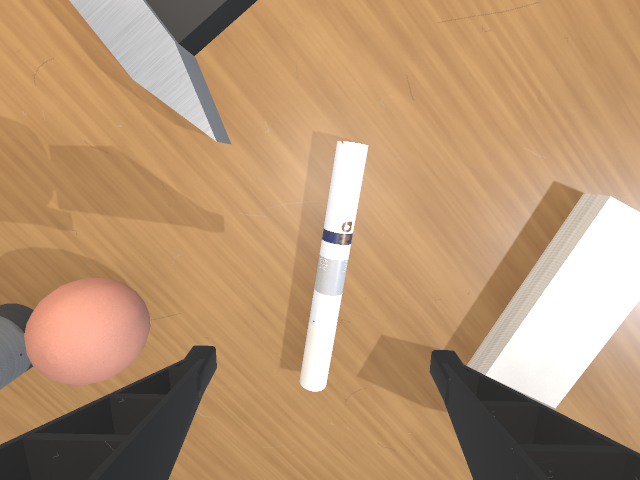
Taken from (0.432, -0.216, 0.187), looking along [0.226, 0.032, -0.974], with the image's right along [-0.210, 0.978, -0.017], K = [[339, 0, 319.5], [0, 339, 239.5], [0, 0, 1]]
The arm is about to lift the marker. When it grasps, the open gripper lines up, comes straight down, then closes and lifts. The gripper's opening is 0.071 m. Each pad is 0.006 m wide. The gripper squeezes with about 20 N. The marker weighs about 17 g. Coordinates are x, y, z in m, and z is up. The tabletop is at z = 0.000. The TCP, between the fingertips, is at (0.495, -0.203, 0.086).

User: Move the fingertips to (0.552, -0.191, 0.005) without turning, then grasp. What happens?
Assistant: It's held firmly, and lifts cleanly.

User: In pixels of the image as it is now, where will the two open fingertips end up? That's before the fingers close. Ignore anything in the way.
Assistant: (264, 368) and (382, 370)

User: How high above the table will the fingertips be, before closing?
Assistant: 0.005 m
